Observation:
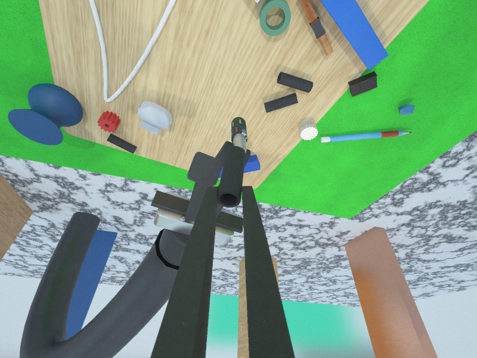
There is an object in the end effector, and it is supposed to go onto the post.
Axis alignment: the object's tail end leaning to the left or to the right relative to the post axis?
left
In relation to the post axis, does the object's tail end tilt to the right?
no
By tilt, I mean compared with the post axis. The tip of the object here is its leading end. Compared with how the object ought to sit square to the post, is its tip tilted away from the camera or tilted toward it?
Toward it
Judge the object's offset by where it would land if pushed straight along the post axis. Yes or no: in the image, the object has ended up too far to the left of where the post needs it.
Yes
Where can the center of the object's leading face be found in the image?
(235, 153)
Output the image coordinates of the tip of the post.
(240, 152)
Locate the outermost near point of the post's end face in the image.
(239, 148)
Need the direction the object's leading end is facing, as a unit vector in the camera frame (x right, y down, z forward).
[0.09, -0.67, 0.73]
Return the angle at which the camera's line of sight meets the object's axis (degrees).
36.4°
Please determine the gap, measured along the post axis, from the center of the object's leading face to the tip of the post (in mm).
1.4 mm
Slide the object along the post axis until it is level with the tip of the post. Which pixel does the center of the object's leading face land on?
(235, 153)
